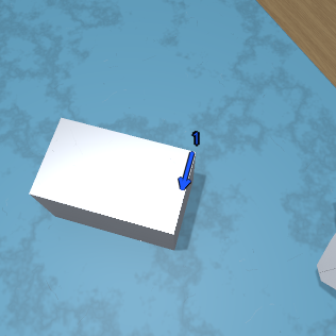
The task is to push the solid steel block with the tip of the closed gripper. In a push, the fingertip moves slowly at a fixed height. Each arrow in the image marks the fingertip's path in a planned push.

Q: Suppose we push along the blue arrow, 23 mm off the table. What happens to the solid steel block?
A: It slides, and turns clockwise by about 20° (seen from above).
